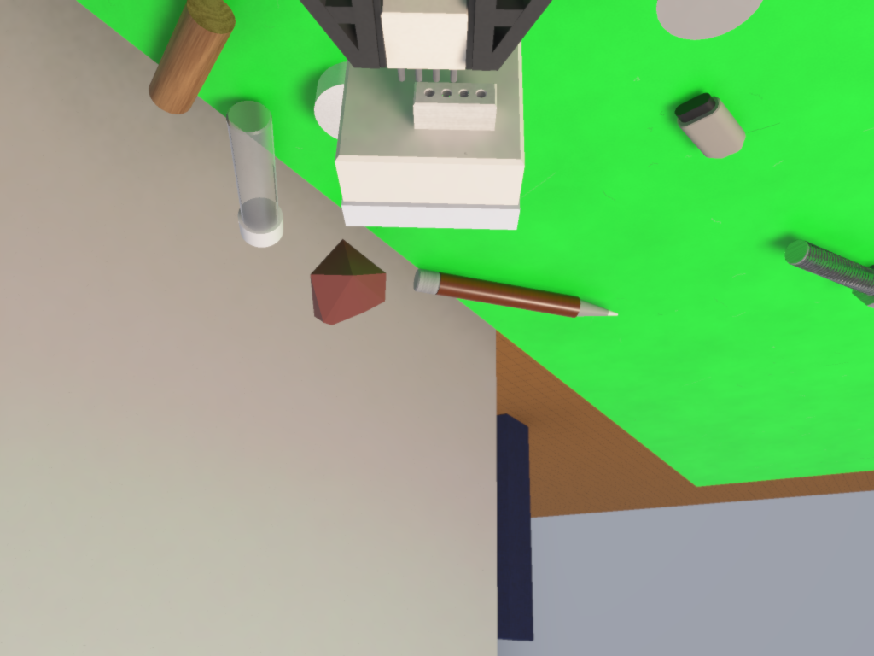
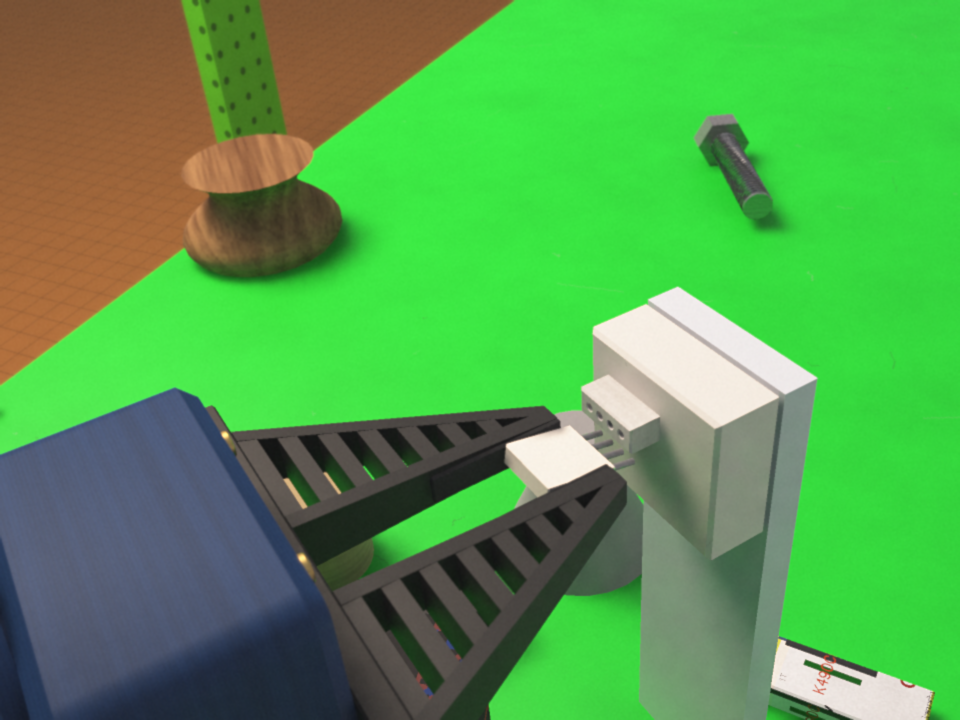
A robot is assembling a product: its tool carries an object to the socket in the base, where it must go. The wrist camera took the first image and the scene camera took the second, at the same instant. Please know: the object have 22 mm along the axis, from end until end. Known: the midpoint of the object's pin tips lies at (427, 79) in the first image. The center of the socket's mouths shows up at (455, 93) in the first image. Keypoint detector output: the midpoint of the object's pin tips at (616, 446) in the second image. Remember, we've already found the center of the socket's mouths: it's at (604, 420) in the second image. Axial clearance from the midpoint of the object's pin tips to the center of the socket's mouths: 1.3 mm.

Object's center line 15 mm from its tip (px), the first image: (425, 29)
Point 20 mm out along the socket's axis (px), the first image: (457, 10)
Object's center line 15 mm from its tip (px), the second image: (554, 466)
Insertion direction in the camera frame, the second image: [0.86, -0.36, 0.37]
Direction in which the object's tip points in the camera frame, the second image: [0.86, -0.21, 0.47]
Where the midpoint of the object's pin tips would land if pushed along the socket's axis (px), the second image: (621, 444)
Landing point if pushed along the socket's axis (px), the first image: (427, 84)
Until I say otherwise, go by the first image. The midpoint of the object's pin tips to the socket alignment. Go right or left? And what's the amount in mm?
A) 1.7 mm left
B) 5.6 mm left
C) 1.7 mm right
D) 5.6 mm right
D
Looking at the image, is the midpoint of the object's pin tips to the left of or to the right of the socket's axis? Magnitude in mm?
Left, 5.6 mm
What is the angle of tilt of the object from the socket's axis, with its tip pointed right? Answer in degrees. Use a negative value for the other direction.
0
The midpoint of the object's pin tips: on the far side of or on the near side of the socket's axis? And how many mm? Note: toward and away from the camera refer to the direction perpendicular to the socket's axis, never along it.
Far side, 2.5 mm
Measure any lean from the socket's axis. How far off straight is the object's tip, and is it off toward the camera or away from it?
11°, away from the camera
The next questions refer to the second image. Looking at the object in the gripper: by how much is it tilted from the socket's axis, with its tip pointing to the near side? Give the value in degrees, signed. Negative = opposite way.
-8
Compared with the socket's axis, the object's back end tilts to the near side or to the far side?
Near side
